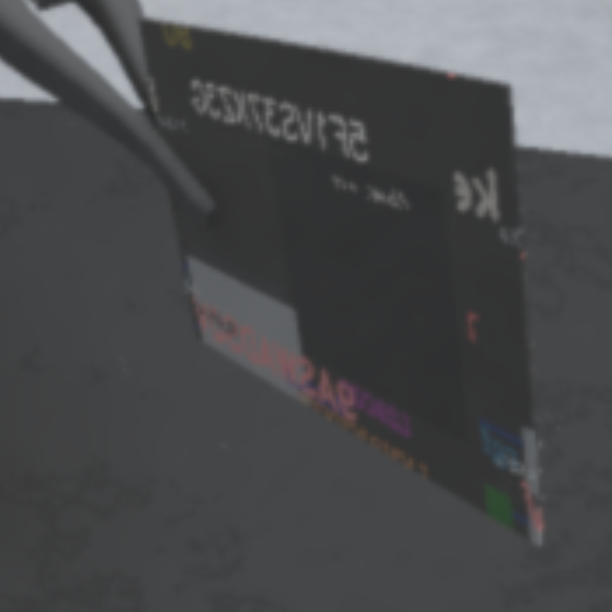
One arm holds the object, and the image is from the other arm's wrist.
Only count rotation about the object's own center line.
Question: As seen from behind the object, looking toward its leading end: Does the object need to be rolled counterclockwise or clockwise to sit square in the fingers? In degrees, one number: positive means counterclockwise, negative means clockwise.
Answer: -2
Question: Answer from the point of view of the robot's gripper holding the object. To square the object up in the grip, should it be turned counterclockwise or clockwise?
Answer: Clockwise
